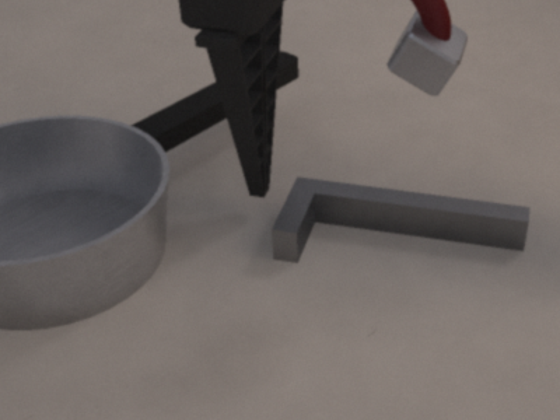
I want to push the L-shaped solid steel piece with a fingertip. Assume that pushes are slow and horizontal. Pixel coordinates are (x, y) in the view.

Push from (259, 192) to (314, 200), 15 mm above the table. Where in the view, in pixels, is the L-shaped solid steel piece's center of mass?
(383, 216)

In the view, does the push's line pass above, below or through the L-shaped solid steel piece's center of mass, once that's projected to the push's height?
Through it

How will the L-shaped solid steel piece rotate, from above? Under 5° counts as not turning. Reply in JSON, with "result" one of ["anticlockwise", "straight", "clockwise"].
{"result": "straight"}
